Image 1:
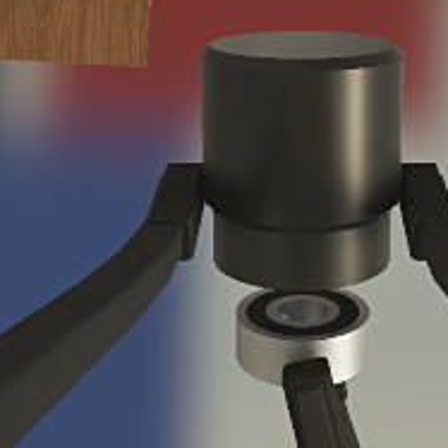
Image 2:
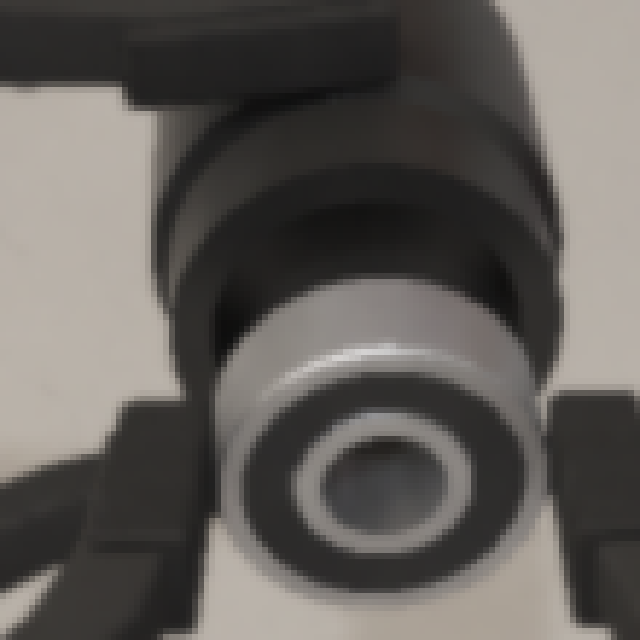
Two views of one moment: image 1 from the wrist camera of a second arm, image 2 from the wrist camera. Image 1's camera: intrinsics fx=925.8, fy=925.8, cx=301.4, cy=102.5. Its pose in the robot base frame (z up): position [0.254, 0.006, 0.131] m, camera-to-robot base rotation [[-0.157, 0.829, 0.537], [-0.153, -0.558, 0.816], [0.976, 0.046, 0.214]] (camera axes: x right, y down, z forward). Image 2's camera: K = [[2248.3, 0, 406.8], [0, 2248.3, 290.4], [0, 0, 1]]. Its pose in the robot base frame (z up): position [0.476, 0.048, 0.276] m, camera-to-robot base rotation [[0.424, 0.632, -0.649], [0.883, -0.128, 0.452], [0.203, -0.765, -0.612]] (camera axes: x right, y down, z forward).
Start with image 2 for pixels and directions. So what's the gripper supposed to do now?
It's lined up and straight, so slide it straight in.
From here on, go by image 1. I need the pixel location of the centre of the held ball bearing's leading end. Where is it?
[302, 310]
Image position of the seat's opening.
[301, 255]
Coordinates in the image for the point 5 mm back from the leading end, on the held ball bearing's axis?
[302, 336]
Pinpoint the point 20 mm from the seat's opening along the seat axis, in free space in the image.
[301, 360]
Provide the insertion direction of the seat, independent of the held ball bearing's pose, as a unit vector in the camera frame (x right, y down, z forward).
[0.00, -0.98, -0.21]
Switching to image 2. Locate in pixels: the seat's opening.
[367, 333]
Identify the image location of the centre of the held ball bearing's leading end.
[375, 412]
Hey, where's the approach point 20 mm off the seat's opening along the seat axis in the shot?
[386, 497]
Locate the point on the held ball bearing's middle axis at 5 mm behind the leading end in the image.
[380, 454]
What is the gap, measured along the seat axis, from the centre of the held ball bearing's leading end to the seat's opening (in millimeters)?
10.3 mm
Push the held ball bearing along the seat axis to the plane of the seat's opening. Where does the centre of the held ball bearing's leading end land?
[366, 331]
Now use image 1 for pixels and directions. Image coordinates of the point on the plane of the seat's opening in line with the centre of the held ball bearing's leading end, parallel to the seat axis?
[302, 255]
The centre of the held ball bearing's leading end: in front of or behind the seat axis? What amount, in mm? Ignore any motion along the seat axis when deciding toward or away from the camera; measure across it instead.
0.0 mm
